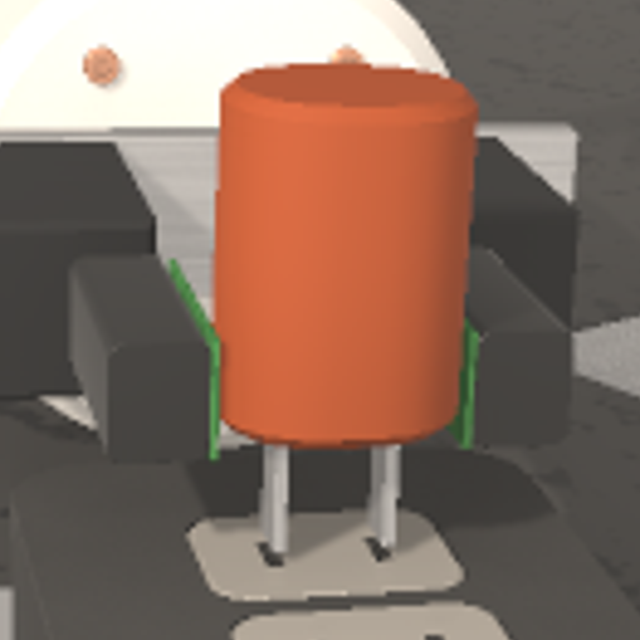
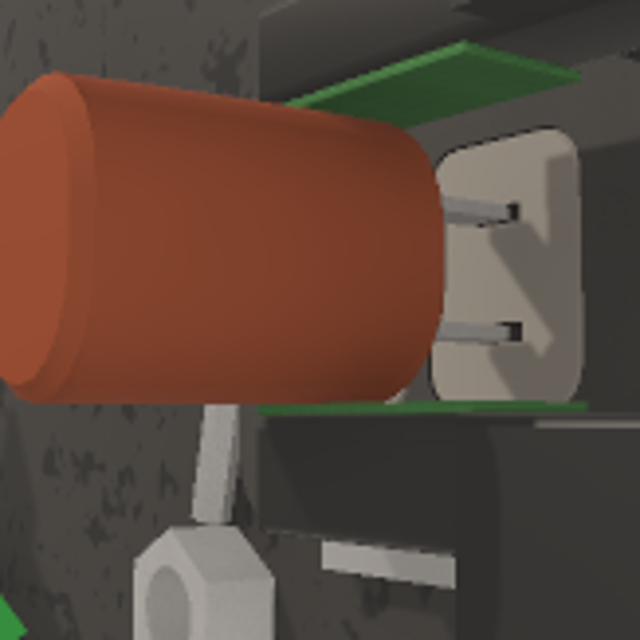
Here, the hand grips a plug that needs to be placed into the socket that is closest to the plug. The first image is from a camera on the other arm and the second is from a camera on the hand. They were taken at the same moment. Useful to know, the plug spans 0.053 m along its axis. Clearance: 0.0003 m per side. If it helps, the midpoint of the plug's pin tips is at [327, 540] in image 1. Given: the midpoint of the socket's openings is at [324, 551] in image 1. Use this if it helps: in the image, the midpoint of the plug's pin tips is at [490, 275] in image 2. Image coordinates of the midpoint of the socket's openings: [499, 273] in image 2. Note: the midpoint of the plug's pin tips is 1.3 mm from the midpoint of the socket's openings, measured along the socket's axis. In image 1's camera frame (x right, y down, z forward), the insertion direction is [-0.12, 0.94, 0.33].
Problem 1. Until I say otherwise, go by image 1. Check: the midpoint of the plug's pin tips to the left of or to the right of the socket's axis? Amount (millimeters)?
0 mm
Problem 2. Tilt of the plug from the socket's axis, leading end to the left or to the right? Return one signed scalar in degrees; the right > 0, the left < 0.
0
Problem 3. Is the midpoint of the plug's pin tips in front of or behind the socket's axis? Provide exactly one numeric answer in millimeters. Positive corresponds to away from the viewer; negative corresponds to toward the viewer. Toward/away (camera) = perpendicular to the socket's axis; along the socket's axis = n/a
0
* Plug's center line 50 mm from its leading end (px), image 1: [348, 110]
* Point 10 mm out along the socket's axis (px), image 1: [327, 469]
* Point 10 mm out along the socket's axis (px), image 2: [428, 266]
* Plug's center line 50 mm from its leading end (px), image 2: [51, 238]
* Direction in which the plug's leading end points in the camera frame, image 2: [0.83, -0.01, 0.56]
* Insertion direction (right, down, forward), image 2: [0.83, -0.01, 0.56]
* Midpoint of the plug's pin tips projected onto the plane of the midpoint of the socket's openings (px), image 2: [499, 276]
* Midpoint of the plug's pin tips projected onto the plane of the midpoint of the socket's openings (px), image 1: [327, 551]
